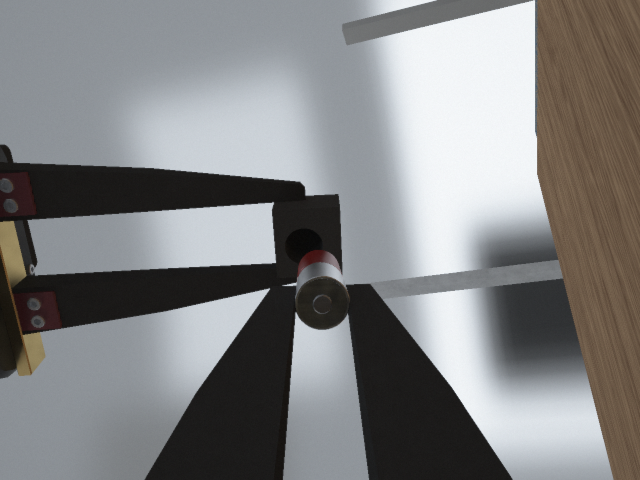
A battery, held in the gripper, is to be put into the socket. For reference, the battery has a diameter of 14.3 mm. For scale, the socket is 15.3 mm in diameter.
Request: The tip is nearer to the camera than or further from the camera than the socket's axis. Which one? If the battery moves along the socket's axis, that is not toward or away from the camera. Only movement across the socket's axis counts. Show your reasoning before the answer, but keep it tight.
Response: Tip at (318, 270), socket at (304, 246)
Gap along the axis ≈ 30.9 mm
Pushed straight in, it lands at (318, 240)
Its miss has a component of 6.4 px nearer to the camera
Scale that way ≈ 2.37 px/mm
Offset = 6.4 / 2.37 = 2.7 mm
=> Nearer

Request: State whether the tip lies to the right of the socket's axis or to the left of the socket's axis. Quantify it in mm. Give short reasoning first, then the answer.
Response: Tip at (318, 270), socket at (304, 246)
Gap along the axis ≈ 30.9 mm
Pushed straight in, it lands at (318, 240)
Its miss has a component of 14.7 px to the right
Scale that way ≈ 2.51 px/mm
Offset = 14.7 / 2.51 = 5.9 mm
=> 5.9 mm right

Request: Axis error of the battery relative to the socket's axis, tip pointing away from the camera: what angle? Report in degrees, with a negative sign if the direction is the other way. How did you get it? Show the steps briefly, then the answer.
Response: Tip at (318, 270)
50 mm back along its center line: (322, 303)
If it were straight, that would be at (318, 341)
The difference has a component of 36.6 px nearer to the camera
At about 3.47 px/mm, that's 36.6 / 3.47 = 10.5 mm
Its tail end leans asin(10.5 / 50) = 12° that way, so its tip points further from the camera
=> 12

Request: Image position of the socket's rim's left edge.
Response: (284, 245)

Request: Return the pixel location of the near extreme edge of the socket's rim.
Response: (304, 228)

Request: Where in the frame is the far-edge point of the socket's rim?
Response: (303, 264)

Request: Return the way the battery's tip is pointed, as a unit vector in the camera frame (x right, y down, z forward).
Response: [-0.02, -0.12, 0.99]
